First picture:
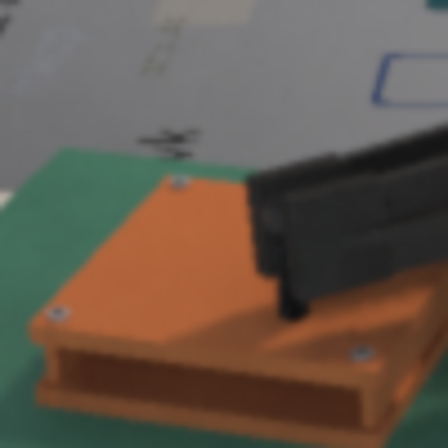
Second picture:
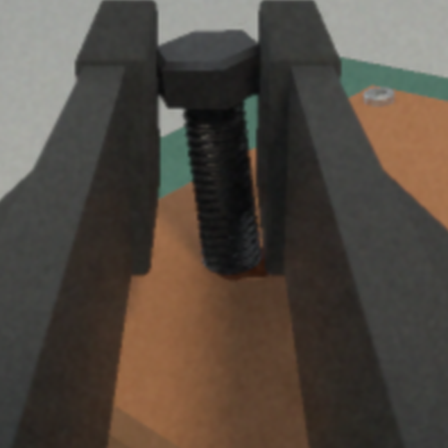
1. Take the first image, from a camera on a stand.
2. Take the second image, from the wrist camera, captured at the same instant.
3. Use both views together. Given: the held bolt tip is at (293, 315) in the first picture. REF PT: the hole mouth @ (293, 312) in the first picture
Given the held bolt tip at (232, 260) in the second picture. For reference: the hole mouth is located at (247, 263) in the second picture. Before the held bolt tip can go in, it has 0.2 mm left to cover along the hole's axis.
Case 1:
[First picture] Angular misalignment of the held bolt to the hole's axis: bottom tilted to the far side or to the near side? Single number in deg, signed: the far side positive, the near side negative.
0
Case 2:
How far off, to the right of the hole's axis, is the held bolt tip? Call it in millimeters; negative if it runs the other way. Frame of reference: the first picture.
+0.1
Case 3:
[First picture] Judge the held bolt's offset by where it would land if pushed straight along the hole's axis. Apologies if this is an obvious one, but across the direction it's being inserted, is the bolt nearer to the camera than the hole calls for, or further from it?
nearer
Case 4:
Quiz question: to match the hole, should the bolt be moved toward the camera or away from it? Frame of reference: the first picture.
Away from it
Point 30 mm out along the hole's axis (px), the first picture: (289, 196)
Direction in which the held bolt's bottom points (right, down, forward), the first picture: [0.02, 0.83, 0.55]
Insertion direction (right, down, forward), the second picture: [0.11, 0.92, 0.38]
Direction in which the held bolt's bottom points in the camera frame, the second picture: [0.12, 0.91, 0.39]
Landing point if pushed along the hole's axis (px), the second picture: (232, 261)
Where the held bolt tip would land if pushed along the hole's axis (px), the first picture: (293, 316)
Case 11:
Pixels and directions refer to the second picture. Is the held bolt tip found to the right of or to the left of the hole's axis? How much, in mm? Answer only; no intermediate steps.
Left, 1.9 mm
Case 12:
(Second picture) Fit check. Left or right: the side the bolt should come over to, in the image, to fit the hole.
Right
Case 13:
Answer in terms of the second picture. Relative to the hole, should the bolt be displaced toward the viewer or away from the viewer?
Toward the viewer
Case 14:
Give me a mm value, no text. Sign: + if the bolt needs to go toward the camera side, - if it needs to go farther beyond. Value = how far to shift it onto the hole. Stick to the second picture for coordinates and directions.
0.9
